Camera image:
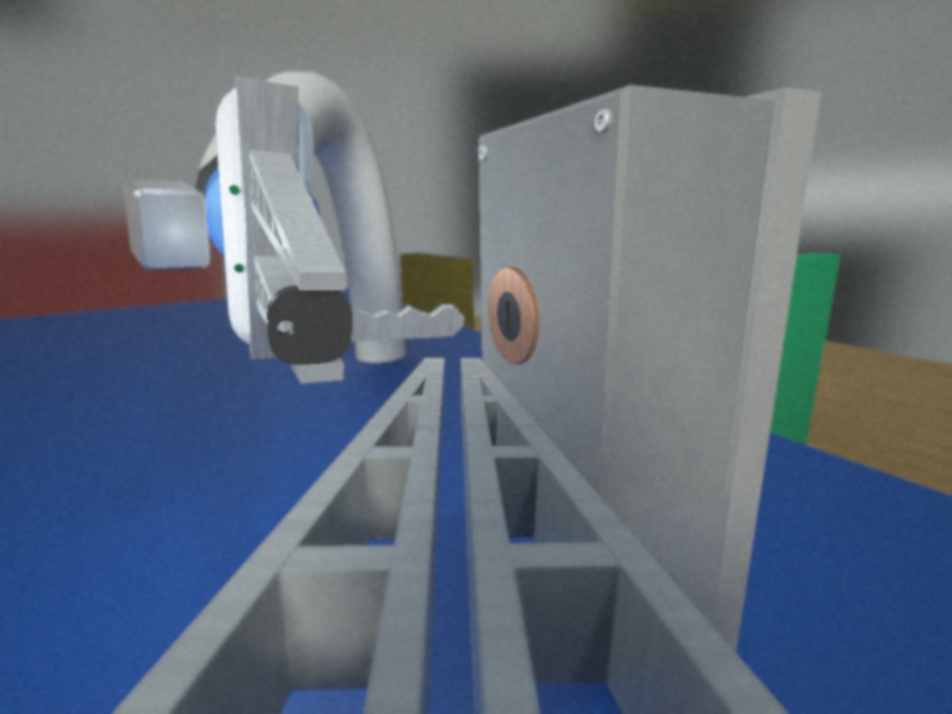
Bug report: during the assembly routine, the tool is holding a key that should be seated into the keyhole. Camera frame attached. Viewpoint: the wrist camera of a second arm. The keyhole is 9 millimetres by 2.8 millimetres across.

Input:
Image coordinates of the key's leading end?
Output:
(461, 319)

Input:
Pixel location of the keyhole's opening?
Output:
(508, 316)

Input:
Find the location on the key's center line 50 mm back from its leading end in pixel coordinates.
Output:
(277, 326)

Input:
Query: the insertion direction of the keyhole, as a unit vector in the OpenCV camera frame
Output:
[0.91, -0.13, 0.40]

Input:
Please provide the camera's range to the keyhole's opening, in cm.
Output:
14.9 cm

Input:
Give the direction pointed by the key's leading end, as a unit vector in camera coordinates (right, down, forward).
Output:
[0.89, -0.07, 0.44]

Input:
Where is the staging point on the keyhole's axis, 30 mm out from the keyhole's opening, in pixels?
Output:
(410, 327)

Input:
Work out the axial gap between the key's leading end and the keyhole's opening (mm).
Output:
13 mm

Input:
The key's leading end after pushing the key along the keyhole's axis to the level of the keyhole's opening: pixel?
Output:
(502, 315)

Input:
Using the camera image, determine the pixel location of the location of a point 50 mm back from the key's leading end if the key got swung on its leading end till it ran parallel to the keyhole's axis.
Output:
(277, 340)

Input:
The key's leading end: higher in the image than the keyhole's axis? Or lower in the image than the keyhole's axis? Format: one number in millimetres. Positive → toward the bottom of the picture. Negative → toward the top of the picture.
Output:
-1

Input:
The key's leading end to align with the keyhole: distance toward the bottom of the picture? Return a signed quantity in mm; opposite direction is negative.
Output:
+1

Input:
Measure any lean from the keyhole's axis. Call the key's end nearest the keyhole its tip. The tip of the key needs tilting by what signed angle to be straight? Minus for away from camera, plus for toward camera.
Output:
+3°

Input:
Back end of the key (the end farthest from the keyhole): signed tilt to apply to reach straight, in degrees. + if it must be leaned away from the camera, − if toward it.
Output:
3°

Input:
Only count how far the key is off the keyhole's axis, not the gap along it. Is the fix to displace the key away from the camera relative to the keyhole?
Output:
No

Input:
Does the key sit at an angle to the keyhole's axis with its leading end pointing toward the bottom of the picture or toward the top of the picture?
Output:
down
